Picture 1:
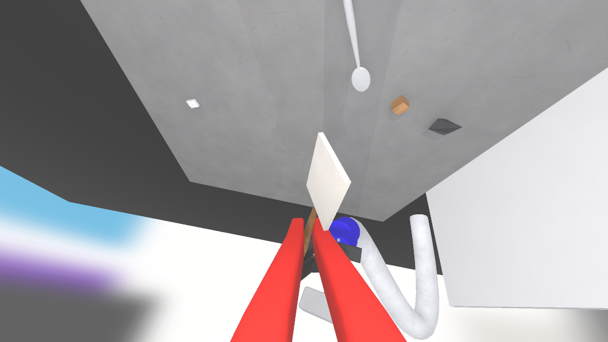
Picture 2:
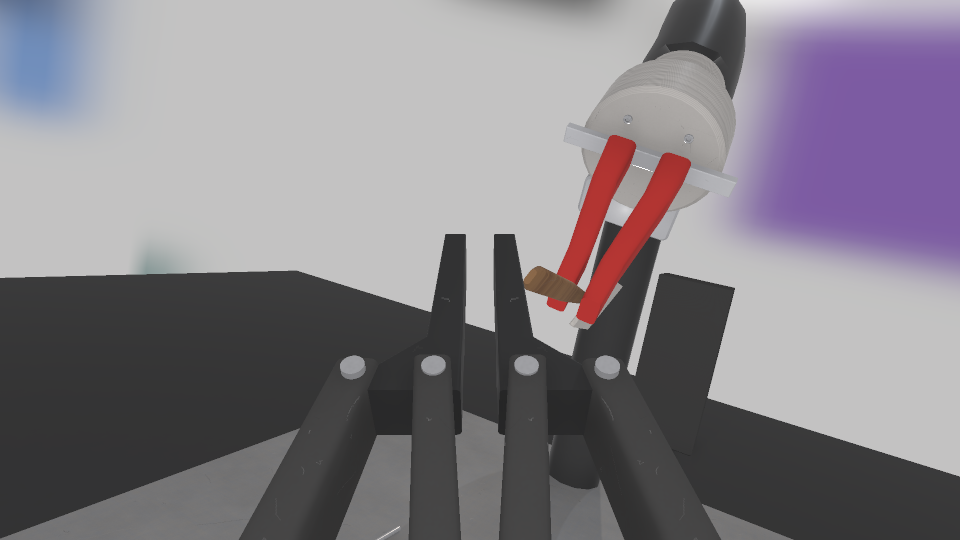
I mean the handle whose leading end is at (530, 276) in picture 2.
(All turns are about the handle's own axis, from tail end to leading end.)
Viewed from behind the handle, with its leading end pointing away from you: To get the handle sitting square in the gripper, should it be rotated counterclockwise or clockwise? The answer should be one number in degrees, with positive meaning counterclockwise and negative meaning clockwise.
-16
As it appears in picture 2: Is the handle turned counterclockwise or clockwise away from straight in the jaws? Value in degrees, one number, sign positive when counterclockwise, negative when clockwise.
-16
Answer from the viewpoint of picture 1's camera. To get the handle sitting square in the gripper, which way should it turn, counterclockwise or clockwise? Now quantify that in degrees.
16 deg clockwise
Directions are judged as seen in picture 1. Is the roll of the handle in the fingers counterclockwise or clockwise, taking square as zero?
Counterclockwise
